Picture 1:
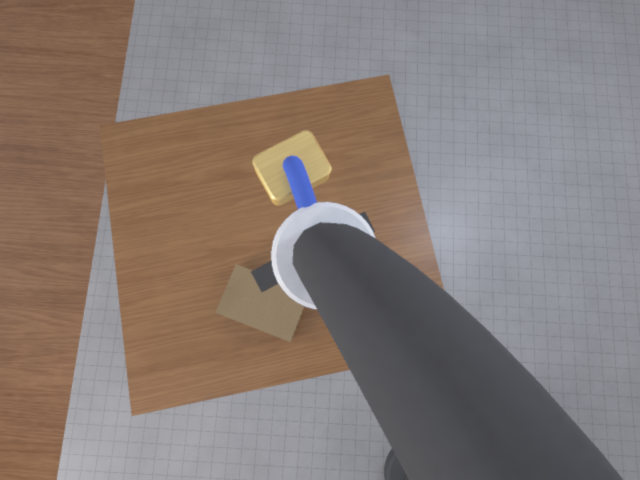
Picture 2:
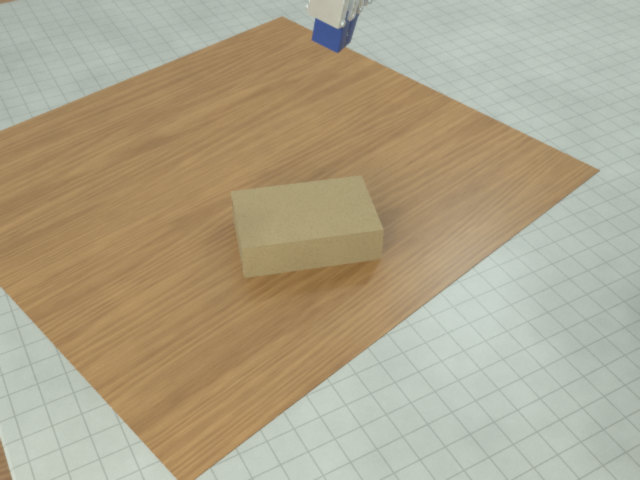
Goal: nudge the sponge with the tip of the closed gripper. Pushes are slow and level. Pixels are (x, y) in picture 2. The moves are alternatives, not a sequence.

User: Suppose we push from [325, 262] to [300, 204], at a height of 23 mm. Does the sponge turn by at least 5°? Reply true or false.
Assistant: false

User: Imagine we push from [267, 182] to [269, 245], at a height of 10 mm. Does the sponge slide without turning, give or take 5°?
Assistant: No

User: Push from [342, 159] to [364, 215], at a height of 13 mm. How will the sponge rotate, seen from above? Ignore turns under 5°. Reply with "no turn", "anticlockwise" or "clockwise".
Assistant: clockwise

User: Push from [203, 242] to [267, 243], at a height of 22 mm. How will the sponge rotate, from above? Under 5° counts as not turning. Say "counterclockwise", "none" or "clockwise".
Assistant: counterclockwise

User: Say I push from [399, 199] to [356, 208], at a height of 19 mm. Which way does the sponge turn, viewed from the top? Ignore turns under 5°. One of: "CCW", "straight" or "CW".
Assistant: straight

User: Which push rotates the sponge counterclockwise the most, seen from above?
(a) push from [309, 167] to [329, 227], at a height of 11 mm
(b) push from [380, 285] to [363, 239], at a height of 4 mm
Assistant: (b)

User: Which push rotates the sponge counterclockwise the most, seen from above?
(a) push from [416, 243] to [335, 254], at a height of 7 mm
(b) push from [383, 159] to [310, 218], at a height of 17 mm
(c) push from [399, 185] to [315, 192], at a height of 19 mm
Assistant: (c)
